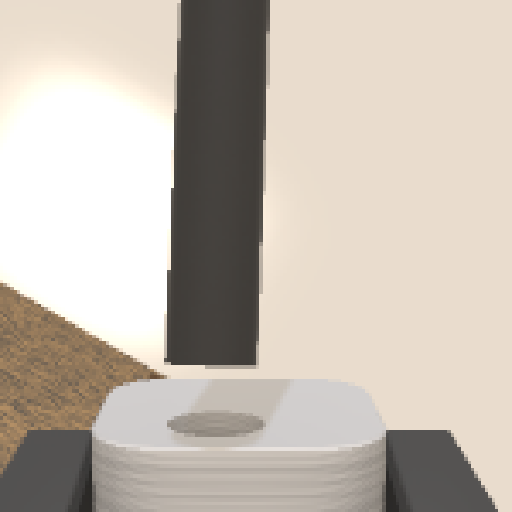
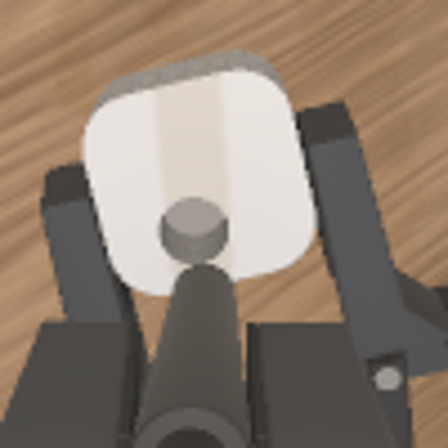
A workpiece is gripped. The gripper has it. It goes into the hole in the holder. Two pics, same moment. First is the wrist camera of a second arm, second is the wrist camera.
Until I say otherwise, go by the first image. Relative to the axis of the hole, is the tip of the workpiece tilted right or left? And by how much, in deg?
left, 2 degrees
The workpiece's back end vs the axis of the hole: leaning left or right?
right
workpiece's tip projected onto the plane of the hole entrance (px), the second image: (203, 278)
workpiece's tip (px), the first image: (211, 365)
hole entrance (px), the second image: (194, 231)
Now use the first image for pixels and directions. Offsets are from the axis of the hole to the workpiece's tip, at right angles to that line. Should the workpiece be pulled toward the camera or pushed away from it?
pushed
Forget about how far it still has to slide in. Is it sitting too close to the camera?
Yes
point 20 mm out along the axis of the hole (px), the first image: (215, 253)
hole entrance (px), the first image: (215, 423)
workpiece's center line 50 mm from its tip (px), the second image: (200, 342)
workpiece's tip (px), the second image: (203, 294)
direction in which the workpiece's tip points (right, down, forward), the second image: [0.03, -0.01, 1.00]
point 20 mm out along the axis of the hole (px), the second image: (193, 268)
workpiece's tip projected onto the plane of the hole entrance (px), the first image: (211, 443)
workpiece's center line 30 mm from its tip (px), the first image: (221, 92)
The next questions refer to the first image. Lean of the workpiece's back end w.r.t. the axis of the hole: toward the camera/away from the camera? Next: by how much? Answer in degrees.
away, 11 degrees
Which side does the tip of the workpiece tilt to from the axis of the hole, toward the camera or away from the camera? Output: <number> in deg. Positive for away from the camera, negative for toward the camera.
-11
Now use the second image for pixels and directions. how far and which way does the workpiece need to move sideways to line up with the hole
1.6 mm left
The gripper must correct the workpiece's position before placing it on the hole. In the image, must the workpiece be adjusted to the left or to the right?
To the left
